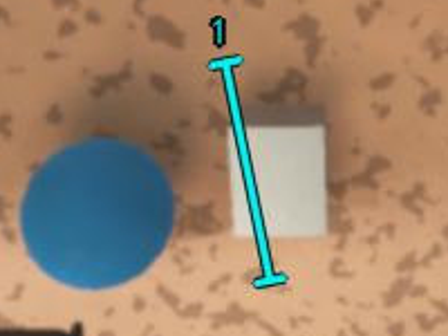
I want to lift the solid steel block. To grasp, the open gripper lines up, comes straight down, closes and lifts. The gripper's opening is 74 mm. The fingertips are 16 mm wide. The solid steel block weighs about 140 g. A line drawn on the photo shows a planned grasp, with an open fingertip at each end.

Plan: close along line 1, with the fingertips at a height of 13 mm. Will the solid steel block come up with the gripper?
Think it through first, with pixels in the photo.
Open fingertips: (225, 62) and (270, 280)
Way in: clear.
The fingers overlap it by 5 mm from their tips.
Width at the pads: 37 mm
Once gripped, the pads press on it head-on.
Weight: about 140 g
Center of mass: (280, 169), 9 mm horizontally from the middle of where it's gripped
The pads can hold that.
Answer: Yes
